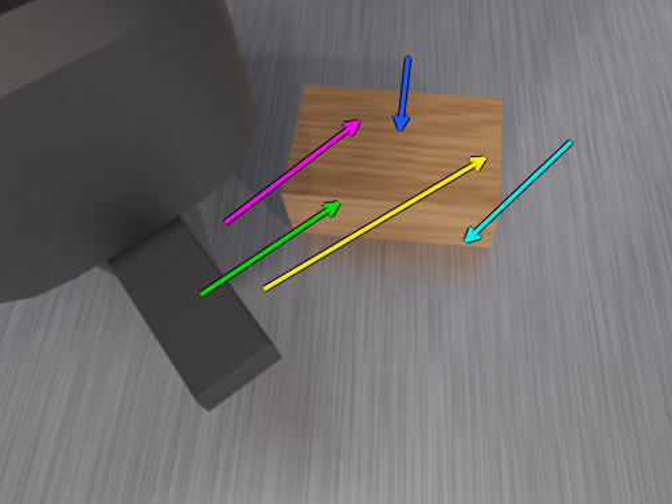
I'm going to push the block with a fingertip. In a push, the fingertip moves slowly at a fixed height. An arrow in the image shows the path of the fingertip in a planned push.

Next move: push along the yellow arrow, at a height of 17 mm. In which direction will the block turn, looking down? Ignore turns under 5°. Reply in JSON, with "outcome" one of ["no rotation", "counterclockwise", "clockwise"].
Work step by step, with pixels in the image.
The push goes from [265, 288] to [483, 158].
In the image, it goes mostly right.
The center of mass is at [396, 165]. Projected to the push's height, it's at [396, 156].
The push's line passes below the center of mass.
Pushing right, below the center of mass, turns it counterclockwise.
Answer: {"outcome": "counterclockwise"}
